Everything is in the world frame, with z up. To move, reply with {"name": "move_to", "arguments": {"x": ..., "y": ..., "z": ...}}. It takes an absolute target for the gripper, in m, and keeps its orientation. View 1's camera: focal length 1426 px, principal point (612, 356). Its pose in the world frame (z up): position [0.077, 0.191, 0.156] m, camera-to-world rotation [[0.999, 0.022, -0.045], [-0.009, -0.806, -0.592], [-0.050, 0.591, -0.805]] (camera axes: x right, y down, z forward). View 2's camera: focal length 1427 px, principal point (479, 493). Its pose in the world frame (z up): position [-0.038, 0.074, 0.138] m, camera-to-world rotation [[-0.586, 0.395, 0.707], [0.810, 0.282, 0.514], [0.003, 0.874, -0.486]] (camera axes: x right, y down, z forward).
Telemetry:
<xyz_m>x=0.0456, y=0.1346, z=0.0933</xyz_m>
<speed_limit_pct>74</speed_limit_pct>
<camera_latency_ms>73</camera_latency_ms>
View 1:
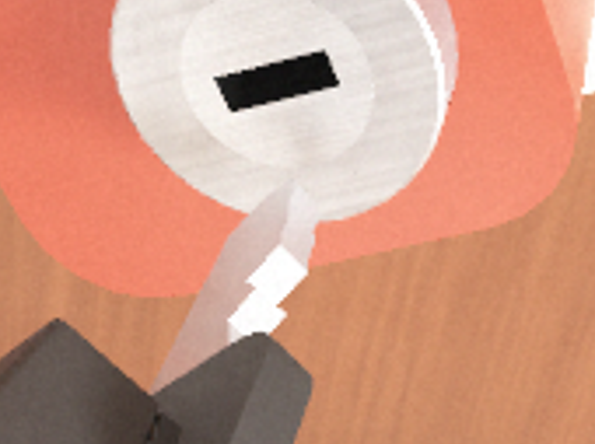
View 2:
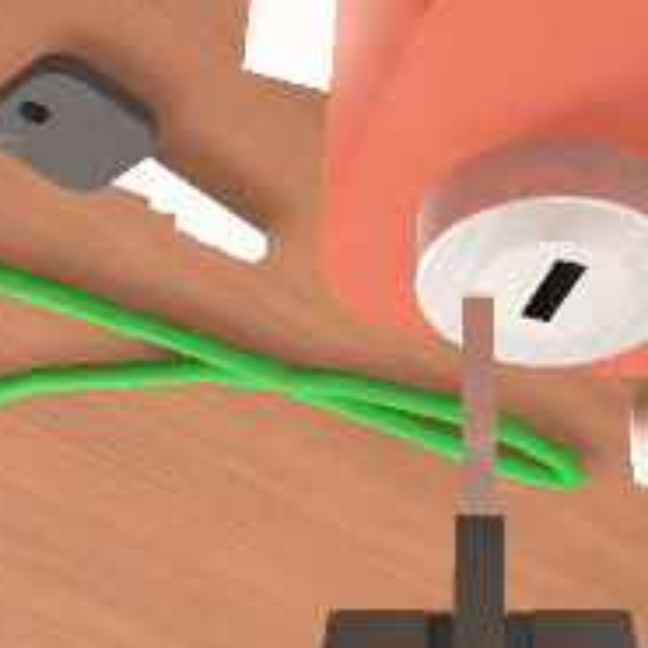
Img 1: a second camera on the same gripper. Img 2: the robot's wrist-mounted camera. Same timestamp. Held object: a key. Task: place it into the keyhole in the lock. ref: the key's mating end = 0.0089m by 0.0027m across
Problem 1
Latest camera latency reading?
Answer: 73 ms

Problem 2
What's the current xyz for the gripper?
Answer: x=0.0456, y=0.1346, z=0.0933

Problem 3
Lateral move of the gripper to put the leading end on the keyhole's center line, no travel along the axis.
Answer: {"name": "move_to", "arguments": {"x": 0.0447, "y": 0.1426, "z": 0.0933}}
